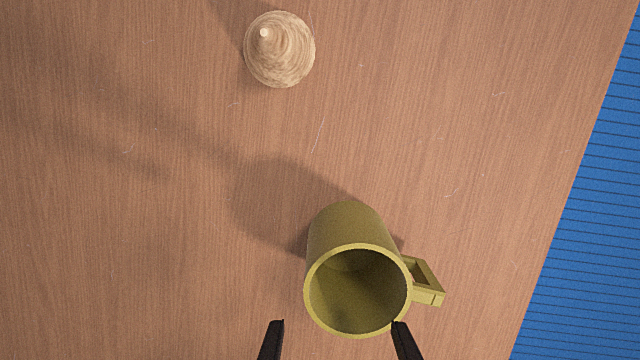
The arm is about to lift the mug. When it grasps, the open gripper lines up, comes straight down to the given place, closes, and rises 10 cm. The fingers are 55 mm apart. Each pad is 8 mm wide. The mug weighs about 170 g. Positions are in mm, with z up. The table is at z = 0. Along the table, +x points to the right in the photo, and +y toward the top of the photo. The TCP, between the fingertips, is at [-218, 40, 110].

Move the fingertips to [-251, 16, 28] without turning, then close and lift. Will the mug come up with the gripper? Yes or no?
No

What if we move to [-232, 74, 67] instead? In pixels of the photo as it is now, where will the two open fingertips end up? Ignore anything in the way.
[269, 228] and [357, 229]

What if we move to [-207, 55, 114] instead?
[304, 305] and [416, 306]

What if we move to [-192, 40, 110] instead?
[335, 325] and [442, 326]

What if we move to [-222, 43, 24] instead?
[291, 243] and [361, 244]
